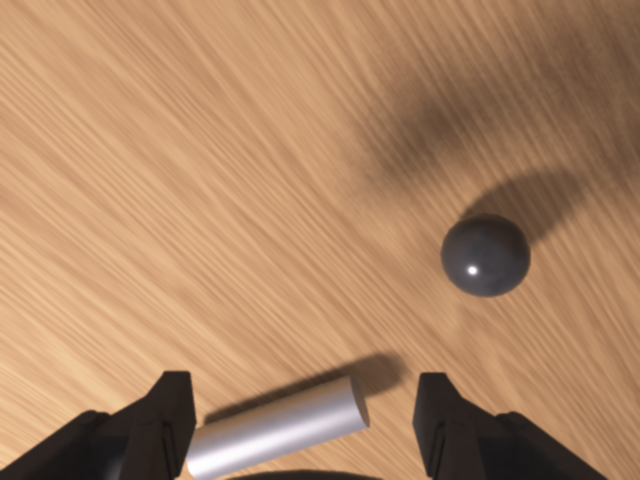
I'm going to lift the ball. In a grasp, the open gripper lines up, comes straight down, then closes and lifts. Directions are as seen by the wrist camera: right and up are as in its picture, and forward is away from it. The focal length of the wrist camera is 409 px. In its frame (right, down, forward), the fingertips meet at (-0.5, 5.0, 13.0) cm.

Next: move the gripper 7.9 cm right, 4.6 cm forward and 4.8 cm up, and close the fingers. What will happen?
It's held firmly, and lifts cleanly.
